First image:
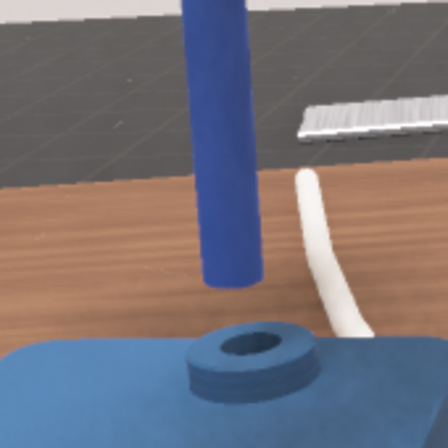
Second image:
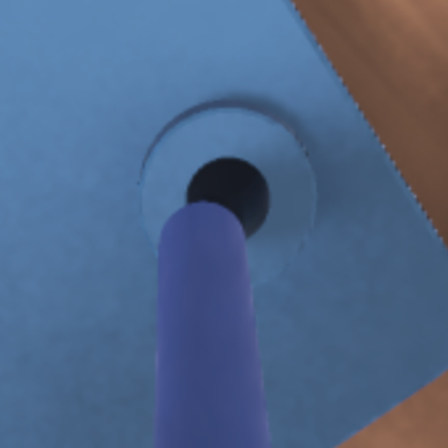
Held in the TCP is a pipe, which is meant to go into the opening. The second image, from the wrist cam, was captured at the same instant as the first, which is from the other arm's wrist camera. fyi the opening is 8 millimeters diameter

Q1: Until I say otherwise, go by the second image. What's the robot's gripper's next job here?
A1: Tilt the pipe's tail end 5 degrees toward the top of the picture, pivoting on its tip. Shift the pipe 2.5 mm to the right and 1.6 mm toward the top of the picture. Then guide it straight in.
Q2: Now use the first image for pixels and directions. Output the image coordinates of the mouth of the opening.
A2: (250, 343)
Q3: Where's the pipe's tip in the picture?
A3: (233, 277)
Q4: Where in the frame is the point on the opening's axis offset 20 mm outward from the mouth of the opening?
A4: (231, 196)
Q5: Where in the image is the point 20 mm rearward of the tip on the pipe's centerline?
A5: (222, 125)
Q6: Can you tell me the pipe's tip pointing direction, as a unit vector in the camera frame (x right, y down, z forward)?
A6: [0.00, 0.93, 0.37]
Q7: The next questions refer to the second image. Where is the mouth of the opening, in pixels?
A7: (227, 200)
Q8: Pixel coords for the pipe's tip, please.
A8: (202, 245)
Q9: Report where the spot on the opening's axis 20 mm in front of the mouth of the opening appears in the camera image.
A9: (234, 255)
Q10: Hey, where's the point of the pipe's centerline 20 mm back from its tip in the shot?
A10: (206, 334)
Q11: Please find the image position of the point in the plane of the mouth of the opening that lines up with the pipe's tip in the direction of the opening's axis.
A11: (200, 217)
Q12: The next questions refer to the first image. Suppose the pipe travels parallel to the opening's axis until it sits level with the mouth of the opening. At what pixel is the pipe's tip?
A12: (243, 352)
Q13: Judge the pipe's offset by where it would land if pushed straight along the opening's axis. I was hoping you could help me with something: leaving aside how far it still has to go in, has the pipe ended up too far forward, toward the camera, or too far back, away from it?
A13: forward
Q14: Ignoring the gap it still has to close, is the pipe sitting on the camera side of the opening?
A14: Yes
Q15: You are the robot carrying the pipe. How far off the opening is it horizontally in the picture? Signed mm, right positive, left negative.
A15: -1.1 mm
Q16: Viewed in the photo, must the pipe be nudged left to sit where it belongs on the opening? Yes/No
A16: No
